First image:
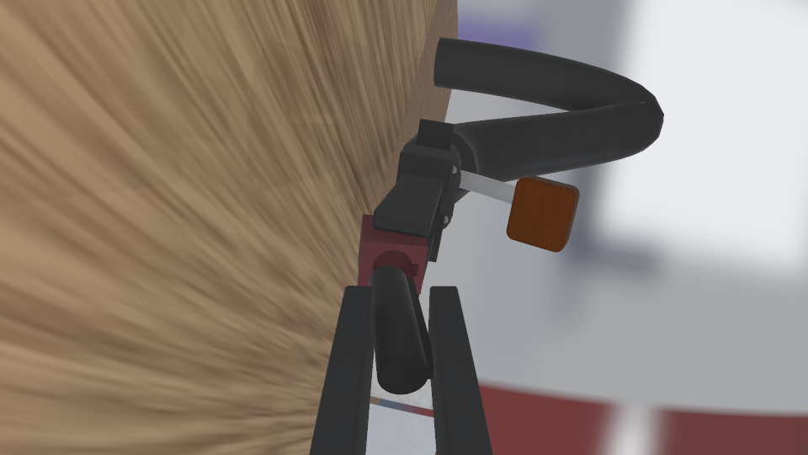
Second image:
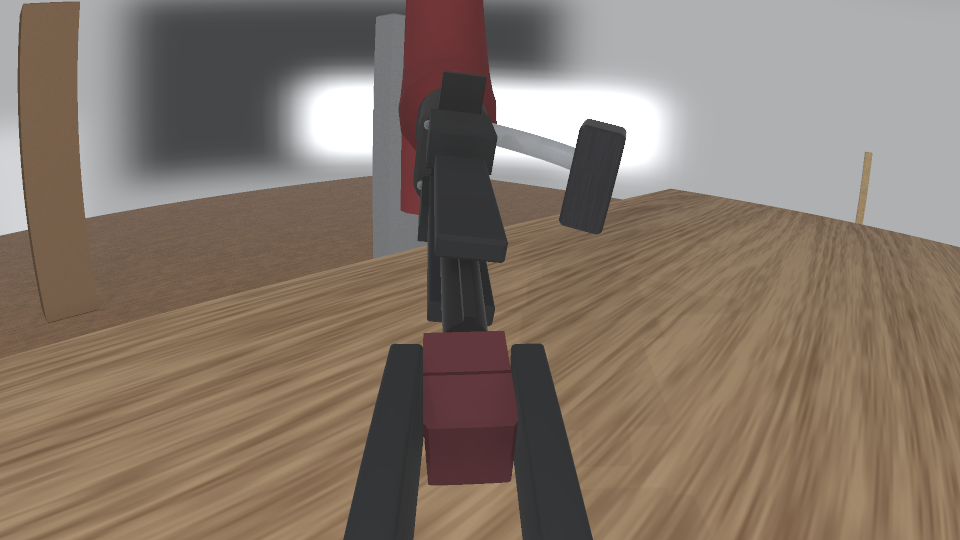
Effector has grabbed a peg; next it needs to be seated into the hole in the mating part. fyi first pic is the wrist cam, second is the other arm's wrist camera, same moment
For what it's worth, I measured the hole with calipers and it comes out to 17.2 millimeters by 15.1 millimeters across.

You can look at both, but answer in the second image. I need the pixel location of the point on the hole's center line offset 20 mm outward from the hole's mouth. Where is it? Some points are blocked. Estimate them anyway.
[459, 318]

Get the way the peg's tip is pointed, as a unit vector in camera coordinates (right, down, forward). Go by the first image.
[-0.11, -0.38, 0.92]

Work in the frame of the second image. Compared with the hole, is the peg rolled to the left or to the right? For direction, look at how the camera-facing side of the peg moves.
right

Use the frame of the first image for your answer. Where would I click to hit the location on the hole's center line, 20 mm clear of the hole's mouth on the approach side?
[396, 295]

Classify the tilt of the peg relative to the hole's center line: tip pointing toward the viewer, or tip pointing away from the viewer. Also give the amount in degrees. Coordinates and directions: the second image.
away, 1°

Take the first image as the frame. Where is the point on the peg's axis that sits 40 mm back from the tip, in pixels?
[399, 353]

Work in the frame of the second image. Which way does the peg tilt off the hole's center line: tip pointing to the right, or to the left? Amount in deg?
0°

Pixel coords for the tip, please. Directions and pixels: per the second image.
[465, 339]

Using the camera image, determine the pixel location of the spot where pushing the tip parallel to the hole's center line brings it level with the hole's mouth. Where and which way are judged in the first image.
[386, 264]

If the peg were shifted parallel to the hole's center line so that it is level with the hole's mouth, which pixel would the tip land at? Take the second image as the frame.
[468, 373]

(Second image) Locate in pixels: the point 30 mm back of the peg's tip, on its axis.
[460, 277]

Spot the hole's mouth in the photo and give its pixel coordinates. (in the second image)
[463, 366]

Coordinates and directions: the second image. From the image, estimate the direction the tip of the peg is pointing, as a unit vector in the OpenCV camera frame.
[0.08, 0.59, -0.81]

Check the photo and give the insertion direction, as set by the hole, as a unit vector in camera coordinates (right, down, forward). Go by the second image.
[0.08, 0.57, -0.82]

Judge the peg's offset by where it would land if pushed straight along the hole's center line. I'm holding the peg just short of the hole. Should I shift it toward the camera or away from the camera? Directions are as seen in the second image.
I should shift it toward the camera.

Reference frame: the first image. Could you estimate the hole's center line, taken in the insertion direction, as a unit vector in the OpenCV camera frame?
[-0.09, -0.37, 0.92]

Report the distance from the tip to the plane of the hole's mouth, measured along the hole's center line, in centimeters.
1.34 cm

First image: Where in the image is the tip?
[387, 282]

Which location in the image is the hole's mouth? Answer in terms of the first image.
[392, 268]
